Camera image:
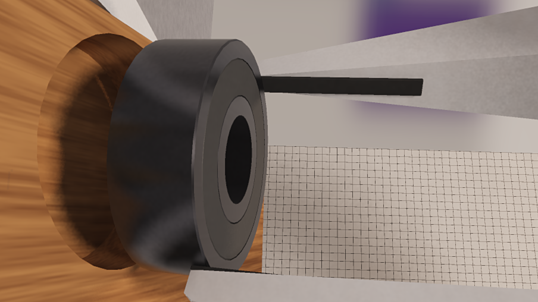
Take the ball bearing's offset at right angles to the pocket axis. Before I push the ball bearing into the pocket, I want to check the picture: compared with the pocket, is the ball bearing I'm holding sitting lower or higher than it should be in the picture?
lower
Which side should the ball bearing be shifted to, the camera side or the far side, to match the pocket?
The camera side, 3 mm.
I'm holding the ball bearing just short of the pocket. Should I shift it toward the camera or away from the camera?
I should shift it toward the camera.
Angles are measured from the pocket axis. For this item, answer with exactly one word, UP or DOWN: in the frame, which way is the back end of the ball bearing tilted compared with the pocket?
DOWN
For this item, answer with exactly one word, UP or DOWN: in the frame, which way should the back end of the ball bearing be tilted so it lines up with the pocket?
UP
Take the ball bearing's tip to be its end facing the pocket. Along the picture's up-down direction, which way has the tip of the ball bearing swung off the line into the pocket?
Upward
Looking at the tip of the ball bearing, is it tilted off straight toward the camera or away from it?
Toward
